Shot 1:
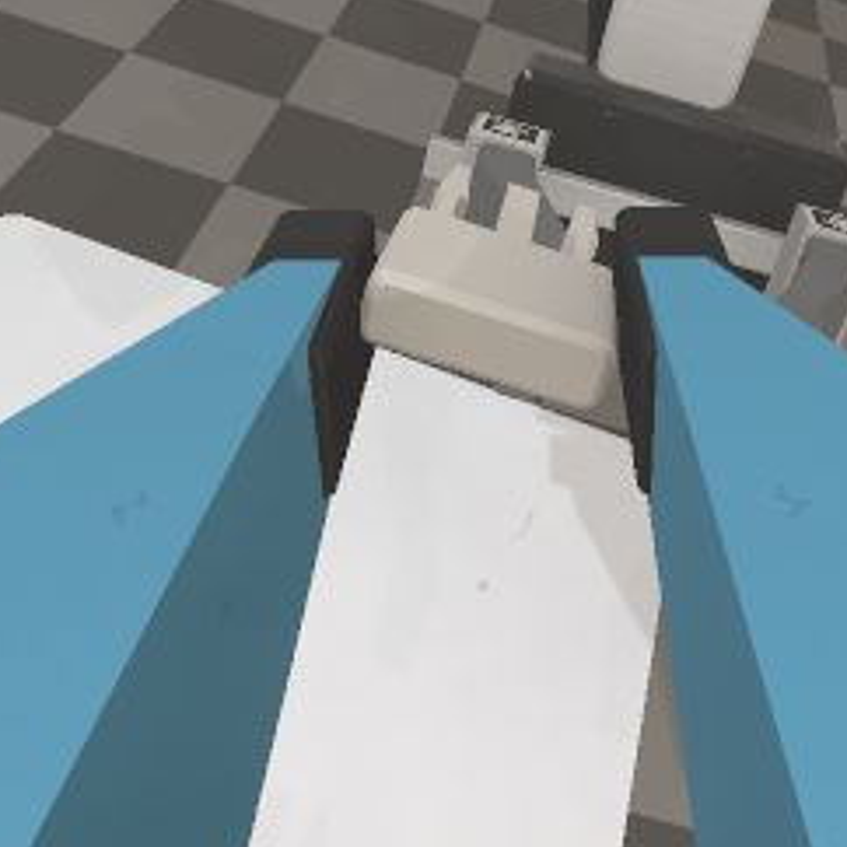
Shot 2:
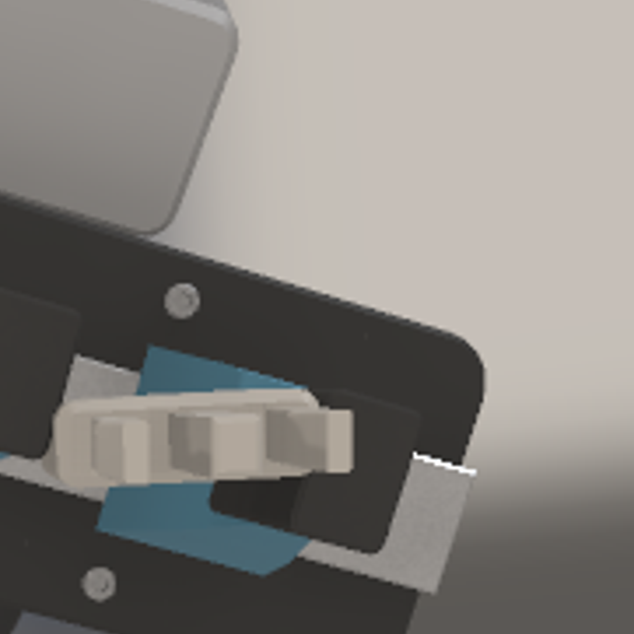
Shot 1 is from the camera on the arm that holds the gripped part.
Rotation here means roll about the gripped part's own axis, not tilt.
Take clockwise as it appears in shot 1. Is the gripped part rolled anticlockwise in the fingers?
No
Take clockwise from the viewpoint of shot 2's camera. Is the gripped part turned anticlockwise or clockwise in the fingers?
Anticlockwise
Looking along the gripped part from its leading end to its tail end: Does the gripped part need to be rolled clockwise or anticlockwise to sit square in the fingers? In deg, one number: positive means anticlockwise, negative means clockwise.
-18
